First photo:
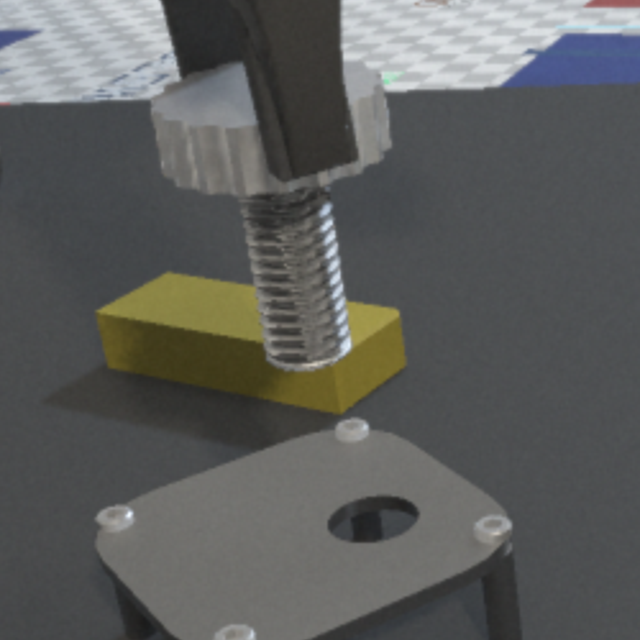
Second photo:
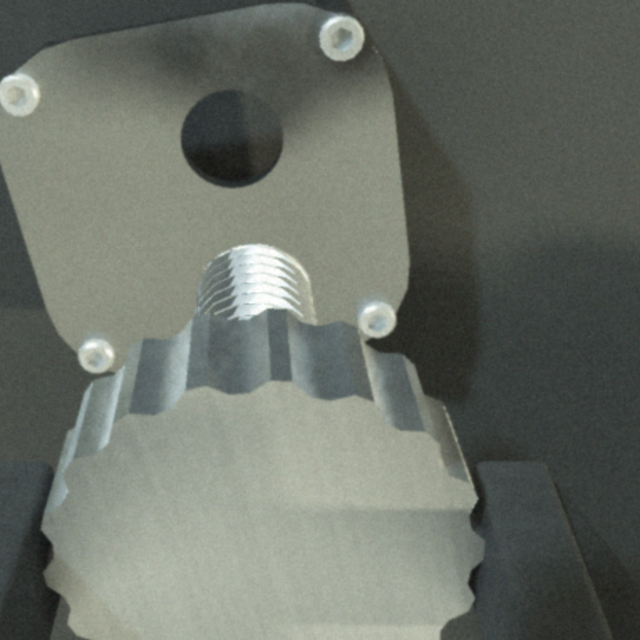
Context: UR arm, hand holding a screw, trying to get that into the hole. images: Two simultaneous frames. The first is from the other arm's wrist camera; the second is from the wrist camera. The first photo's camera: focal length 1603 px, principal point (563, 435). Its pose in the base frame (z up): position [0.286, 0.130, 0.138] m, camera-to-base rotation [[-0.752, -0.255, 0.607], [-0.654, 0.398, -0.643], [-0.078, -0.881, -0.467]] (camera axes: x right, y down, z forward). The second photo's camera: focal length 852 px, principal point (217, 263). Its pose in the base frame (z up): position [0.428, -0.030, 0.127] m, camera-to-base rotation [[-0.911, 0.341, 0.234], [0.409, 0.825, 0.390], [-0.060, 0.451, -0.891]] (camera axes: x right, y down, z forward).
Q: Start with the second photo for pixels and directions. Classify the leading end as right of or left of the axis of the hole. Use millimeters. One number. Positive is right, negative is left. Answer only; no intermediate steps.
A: 4.1

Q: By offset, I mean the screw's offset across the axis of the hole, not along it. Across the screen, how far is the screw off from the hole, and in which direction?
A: 4.1 mm to the right

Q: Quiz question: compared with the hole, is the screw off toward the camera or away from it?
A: Away from it

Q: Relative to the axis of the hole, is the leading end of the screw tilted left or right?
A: left

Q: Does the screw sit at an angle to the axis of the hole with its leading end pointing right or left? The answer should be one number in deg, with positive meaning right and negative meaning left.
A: -2
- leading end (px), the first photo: (309, 352)
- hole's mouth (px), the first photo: (373, 518)
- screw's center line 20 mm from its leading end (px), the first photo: (287, 213)
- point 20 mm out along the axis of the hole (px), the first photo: (354, 397)
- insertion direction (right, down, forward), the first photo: [0.08, 0.88, 0.47]
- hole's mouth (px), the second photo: (231, 140)
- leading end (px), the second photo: (254, 292)
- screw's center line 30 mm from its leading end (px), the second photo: (259, 495)
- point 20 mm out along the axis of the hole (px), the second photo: (223, 198)
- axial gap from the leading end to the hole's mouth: 30.2 mm
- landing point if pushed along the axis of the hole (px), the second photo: (259, 184)
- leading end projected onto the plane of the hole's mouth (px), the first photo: (341, 542)
